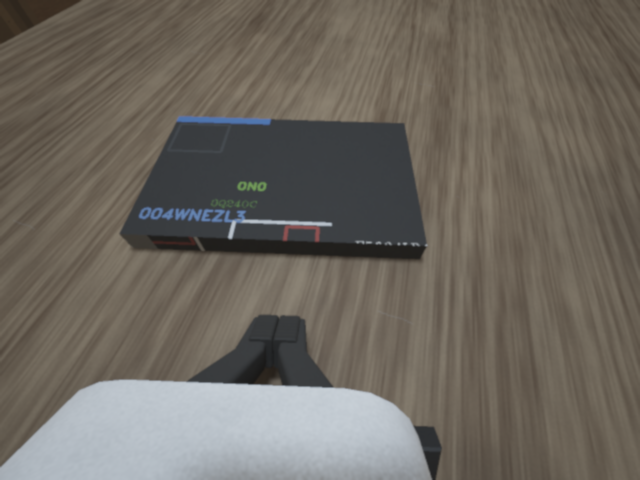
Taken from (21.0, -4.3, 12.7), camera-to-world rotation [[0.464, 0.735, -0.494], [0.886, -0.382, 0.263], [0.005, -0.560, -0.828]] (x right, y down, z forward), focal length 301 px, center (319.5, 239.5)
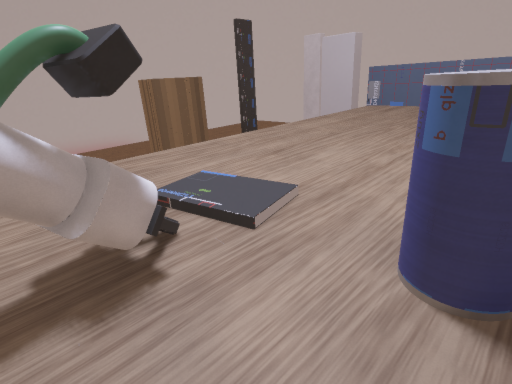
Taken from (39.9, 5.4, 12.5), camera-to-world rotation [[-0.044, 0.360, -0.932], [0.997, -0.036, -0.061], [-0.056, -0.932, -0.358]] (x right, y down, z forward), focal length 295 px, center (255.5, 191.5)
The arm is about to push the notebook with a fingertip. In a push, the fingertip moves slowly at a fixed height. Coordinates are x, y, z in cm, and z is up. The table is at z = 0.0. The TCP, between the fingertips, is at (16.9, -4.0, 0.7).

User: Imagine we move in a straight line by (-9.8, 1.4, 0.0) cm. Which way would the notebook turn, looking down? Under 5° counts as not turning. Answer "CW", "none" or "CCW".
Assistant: CW

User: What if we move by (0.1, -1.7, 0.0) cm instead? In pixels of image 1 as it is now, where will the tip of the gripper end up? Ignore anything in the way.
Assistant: (241, 350)
